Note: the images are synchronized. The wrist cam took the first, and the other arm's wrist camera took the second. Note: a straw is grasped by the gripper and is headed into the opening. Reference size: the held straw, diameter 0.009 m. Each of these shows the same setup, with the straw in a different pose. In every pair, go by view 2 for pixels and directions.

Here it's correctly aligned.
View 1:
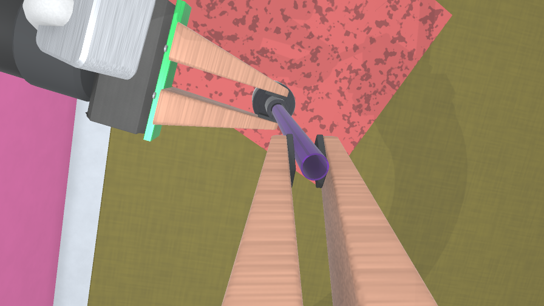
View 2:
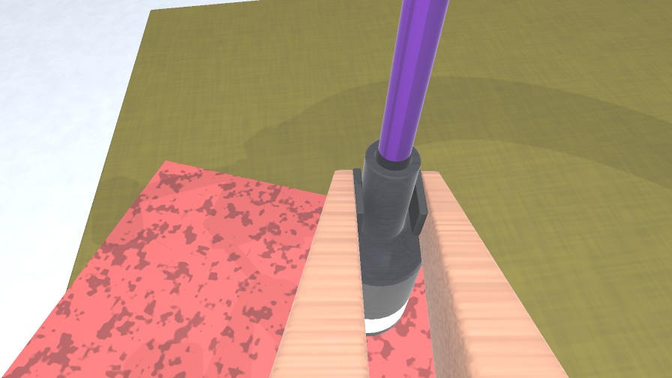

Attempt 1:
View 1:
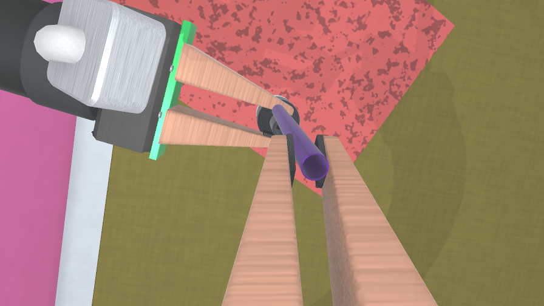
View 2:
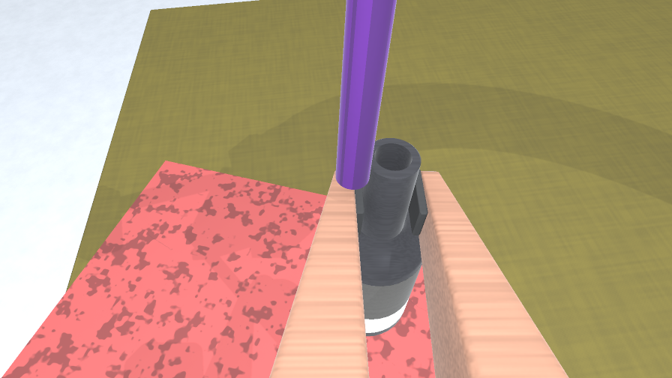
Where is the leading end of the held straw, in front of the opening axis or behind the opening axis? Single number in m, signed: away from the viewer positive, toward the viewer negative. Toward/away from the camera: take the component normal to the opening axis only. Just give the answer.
-0.0097
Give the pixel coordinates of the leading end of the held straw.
[352, 176]
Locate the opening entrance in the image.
[393, 156]
